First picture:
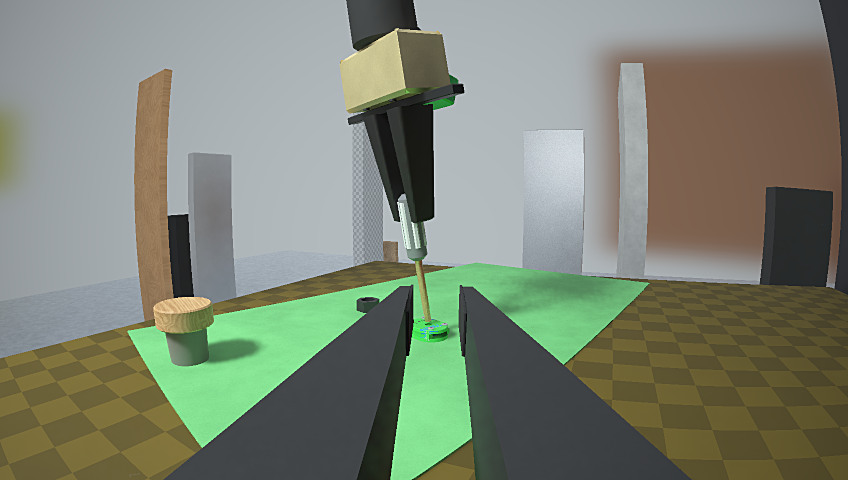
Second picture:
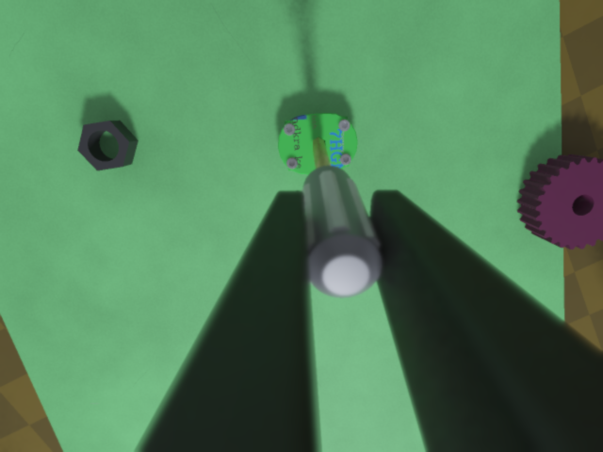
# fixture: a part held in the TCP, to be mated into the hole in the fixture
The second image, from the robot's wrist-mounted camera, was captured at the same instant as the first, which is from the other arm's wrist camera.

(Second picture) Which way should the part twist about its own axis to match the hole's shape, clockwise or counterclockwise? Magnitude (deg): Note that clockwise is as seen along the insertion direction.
counterclockwise, 4 degrees

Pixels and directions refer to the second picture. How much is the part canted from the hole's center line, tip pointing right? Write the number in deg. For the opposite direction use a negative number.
0

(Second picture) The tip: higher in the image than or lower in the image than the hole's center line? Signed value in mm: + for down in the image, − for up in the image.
-0.5

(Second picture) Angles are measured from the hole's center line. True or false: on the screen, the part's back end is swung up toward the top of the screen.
False

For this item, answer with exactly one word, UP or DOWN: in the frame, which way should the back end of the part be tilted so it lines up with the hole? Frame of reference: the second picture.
UP
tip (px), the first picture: x=428, y=320
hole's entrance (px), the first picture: x=428, y=324
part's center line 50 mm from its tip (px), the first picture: x=418, y=258
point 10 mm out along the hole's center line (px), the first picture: x=428, y=311
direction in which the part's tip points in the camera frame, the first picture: [0.15, 0.96, 0.22]
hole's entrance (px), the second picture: x=319, y=144
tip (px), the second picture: x=318, y=143
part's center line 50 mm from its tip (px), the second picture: x=327, y=186
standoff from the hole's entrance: 2.4 mm
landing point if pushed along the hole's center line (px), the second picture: x=317, y=143
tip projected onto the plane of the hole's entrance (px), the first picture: x=428, y=323
